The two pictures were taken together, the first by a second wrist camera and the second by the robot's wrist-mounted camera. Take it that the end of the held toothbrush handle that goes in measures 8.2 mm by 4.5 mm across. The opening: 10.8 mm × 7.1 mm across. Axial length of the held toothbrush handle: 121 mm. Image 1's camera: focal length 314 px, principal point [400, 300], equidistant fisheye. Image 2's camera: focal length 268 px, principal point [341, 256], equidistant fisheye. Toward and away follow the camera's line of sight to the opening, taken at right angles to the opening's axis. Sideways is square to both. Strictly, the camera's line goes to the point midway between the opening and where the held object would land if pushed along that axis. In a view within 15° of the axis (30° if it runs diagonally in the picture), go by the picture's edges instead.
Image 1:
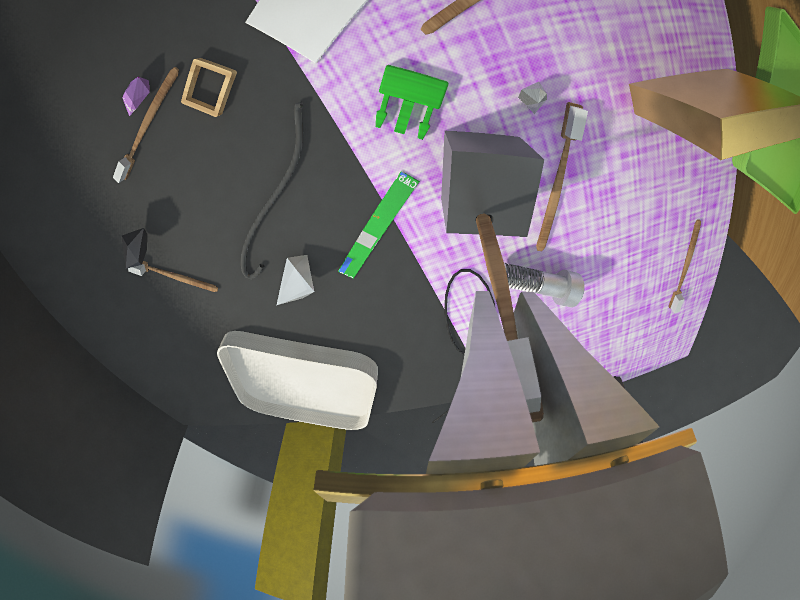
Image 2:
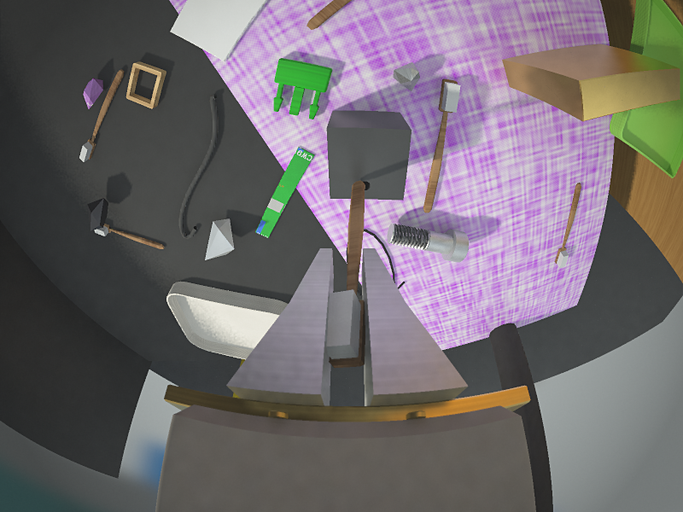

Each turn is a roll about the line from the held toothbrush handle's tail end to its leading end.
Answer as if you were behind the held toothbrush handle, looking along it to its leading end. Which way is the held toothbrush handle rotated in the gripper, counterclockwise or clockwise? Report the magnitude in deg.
Counterclockwise, 18 degrees
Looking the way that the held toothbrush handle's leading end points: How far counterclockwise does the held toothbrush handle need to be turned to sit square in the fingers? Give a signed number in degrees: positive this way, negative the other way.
-18
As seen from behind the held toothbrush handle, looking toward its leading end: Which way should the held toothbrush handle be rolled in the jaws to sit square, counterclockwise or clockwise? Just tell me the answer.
Clockwise
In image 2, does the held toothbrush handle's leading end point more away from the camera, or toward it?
Away
